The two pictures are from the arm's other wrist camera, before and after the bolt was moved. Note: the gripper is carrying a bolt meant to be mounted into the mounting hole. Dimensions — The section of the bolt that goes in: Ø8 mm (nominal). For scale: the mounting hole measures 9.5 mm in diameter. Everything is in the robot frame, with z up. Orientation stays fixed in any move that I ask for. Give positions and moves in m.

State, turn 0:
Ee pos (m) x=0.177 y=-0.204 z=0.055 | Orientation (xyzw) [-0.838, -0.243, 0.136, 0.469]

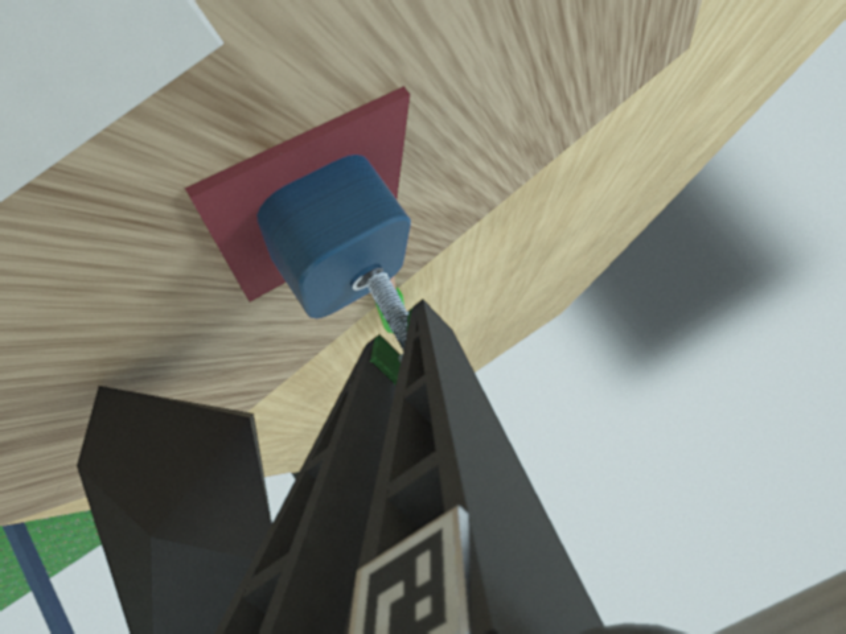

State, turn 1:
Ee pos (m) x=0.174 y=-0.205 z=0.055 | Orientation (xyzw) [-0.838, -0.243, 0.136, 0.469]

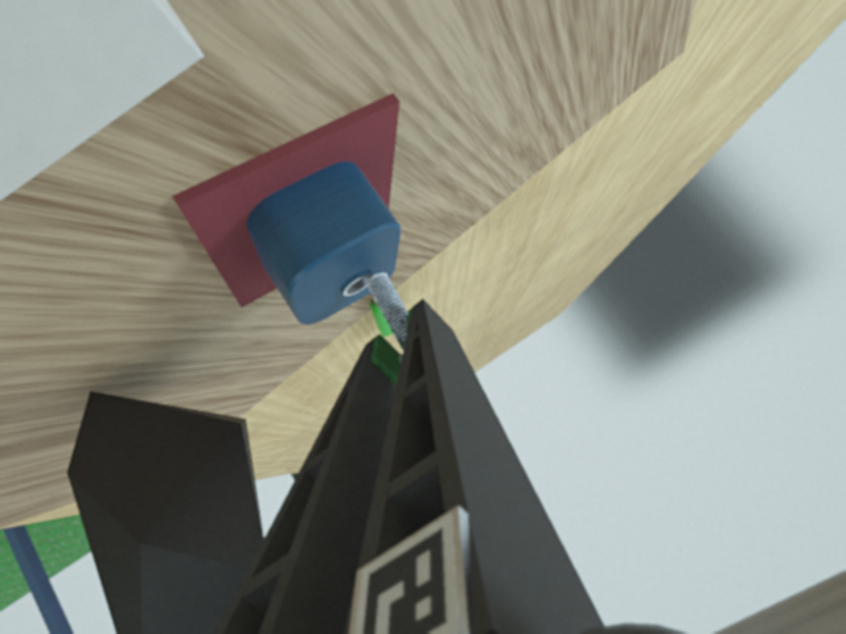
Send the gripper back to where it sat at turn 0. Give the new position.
x=0.177 y=-0.204 z=0.055
